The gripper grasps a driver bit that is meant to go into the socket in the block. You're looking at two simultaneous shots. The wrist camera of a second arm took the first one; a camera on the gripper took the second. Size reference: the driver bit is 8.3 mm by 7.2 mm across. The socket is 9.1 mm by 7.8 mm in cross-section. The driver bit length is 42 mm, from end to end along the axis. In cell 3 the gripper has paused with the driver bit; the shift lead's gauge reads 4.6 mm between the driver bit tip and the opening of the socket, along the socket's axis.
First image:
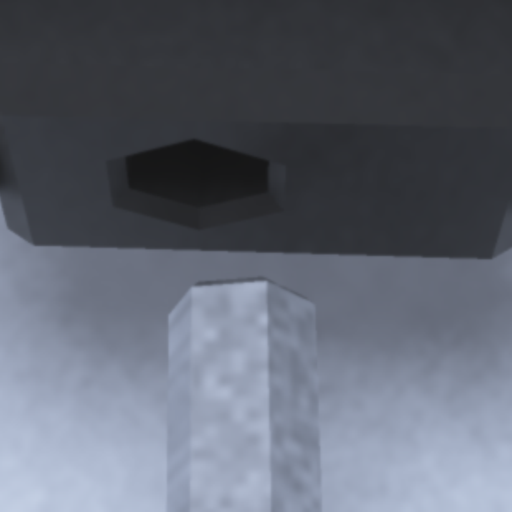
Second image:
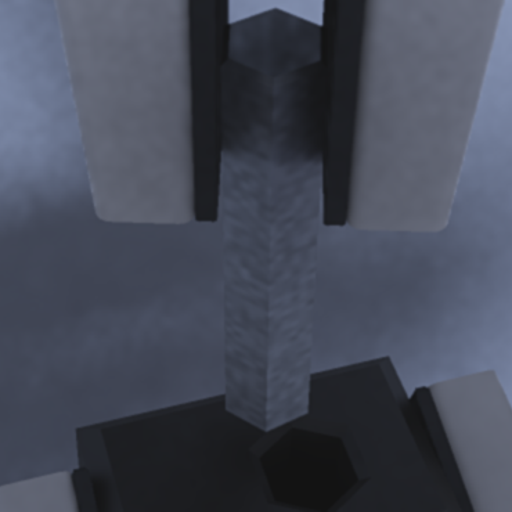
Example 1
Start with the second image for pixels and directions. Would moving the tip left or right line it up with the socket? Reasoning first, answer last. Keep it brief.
Tip at (267, 394), socket at (309, 463)
Gap along the axis ≈ 4.6 mm
Pushed straight in, it lands at (264, 424)
Its miss has a component of 48.1 px left
Scale that way ≈ 11.18 px/mm
Offset = 48.1 / 11.18 = 4.3 mm
Answer: right

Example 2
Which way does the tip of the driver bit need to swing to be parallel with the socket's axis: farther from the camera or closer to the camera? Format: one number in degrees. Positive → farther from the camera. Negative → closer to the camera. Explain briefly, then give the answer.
If it were straight, the driver bit would be seen about 35° from end-on
It's seen about 34° from end-on
Its back end leans 35 - 34 = 1° closer to the camera, so its tip points farther from the camera
Answer: -1

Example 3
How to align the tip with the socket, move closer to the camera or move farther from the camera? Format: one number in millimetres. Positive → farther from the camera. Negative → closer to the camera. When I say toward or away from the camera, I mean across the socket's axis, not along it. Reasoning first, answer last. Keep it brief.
The second image: tip at (267, 394), socket at (309, 463)
The first image: tip at (241, 301), socket at (196, 186)
Let g be the gap along the axis, d the offset away from the second image's camera, and s the offset to the right in the second image
s ≈ -4.3 mm
In the second image it looks 5.3 mm out along the axis: 0.54 g + 0.84 d + 0.03 s = 5.3
In the first image it looks 6.3 mm out along the axis: 0.89 g + 0.42 d - 0.16 s = 6.3
Solving: g = 4.7 mm, d = 3.5 mm
Answer: -3.5

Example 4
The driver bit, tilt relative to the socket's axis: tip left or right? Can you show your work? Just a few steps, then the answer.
Tip at (267, 394)
30 mm back along its center line: (272, 162)
If it were straight, that would be at (285, 158)
The difference has a component of 12.8 px left
At about 13.54 px/mm, that's 12.8 / 13.54 = 0.9 mm
Its back end leans asin(0.9 / 30) = 2° that way, so its tip points right
Answer: right

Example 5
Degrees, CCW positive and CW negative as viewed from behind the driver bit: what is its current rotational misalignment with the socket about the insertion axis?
-19°
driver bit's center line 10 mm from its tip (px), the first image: (243, 477)
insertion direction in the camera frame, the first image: [0.05, -0.85, 0.52]
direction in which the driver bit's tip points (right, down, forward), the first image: [0.02, -0.85, 0.53]
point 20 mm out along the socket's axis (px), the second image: (325, 323)
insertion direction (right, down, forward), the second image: [0.00, 0.72, 0.69]
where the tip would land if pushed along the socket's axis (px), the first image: (243, 226)
